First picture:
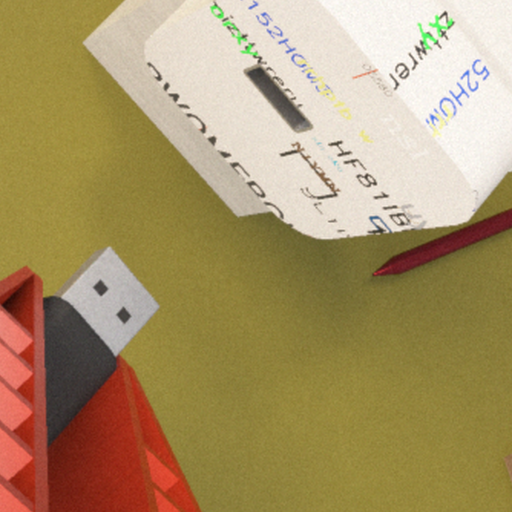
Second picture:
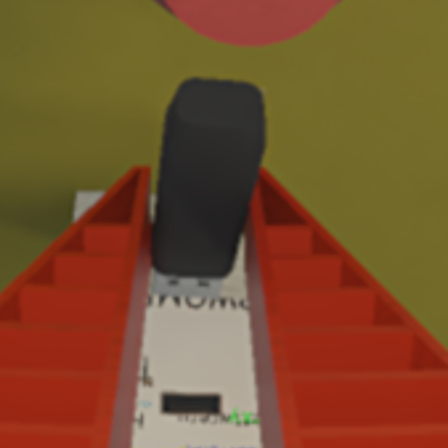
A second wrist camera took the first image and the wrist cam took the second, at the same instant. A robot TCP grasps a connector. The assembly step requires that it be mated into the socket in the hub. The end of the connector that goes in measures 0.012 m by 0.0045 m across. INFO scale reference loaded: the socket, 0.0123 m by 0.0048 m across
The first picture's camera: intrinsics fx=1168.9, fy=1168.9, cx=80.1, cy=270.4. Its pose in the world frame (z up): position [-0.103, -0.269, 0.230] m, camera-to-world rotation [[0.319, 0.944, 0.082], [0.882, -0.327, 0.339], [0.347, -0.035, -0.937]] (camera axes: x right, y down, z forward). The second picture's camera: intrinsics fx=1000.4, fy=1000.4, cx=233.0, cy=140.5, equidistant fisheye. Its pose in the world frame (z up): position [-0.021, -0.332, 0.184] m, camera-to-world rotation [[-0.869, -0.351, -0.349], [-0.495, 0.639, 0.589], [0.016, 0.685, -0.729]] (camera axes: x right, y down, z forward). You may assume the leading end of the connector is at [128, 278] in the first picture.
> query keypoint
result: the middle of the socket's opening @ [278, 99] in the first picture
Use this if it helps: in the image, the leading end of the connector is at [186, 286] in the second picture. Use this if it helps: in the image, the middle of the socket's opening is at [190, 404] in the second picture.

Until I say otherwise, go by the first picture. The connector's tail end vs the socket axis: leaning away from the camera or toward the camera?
Toward
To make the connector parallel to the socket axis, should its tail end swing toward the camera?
No
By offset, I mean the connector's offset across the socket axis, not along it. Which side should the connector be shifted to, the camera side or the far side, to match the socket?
The camera side, 3 mm.
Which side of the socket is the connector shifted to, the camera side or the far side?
The far side, 3 mm.
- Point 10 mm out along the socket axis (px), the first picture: [238, 143]
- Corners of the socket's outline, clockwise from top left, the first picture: [245, 72], [260, 66], [311, 126], [295, 130]
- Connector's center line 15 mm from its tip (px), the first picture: [64, 347]
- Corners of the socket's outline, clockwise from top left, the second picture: [161, 393], [220, 395], [220, 414], [161, 412]
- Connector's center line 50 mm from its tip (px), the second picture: [217, 120]
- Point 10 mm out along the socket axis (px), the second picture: [192, 378]
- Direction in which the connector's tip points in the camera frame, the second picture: [-0.13, 0.59, 0.80]
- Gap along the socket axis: 37 mm
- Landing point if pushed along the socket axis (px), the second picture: [180, 394]
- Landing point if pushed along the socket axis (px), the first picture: [280, 111]
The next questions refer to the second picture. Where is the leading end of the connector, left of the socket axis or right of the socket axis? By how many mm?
Left, 2 mm
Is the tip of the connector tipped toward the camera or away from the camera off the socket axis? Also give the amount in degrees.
Away, 11°
